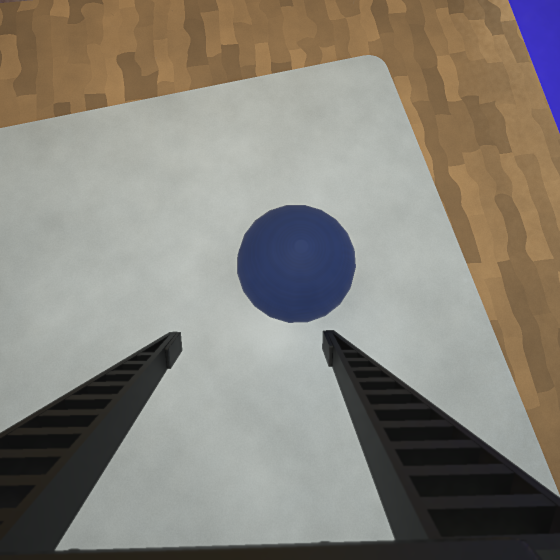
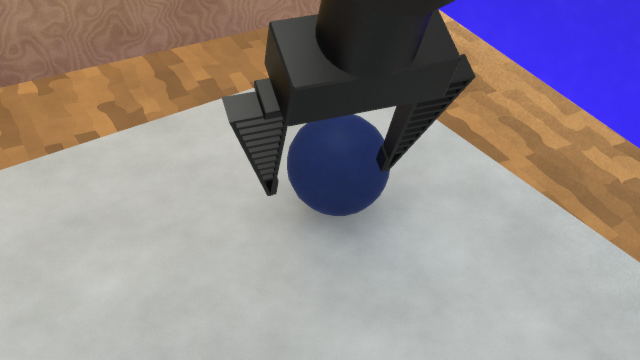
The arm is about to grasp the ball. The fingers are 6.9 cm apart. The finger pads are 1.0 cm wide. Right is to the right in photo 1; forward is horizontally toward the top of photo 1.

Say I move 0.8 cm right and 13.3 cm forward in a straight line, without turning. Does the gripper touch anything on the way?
Yes
